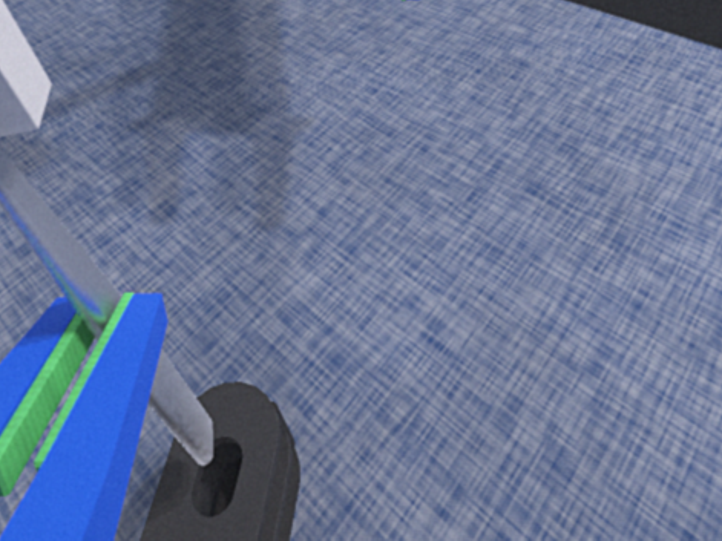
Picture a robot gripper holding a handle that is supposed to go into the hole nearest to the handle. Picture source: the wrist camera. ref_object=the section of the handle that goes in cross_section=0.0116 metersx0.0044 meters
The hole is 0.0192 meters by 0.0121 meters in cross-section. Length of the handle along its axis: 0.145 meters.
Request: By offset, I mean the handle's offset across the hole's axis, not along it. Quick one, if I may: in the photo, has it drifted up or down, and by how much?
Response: Up, 3.2 mm
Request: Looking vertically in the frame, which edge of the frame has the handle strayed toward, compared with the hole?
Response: The top edge
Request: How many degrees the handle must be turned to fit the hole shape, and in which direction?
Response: 20° clockwise
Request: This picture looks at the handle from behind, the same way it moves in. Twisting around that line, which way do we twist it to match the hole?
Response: Clockwise.
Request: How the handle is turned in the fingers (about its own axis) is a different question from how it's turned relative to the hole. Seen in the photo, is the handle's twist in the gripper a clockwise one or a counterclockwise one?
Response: It's a counterclockwise twist.
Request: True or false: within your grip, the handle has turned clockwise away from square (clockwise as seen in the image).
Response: False
